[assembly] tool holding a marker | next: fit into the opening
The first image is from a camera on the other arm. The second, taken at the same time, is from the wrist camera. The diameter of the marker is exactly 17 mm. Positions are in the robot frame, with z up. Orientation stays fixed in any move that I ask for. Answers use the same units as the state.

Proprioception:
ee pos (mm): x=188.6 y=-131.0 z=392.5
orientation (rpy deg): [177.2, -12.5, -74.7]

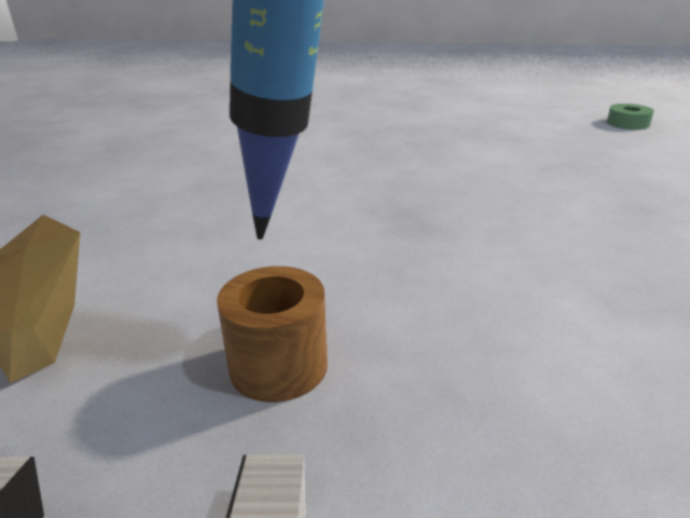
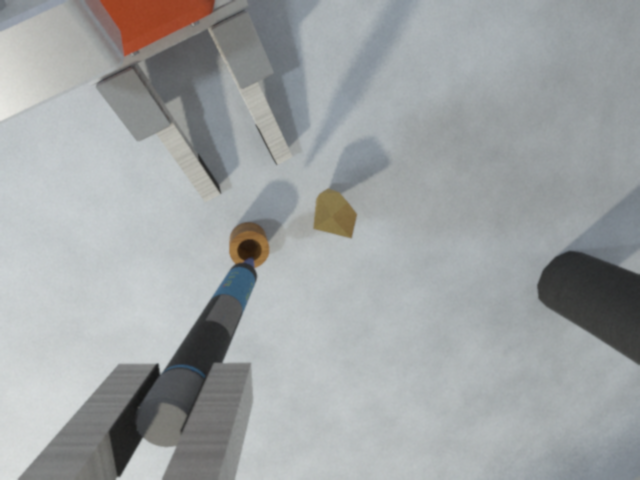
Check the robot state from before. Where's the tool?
x=188.6 y=-131.0 z=392.5
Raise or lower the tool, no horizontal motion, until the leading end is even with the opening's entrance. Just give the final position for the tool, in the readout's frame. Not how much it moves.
x=188.6 y=-131.0 z=375.1
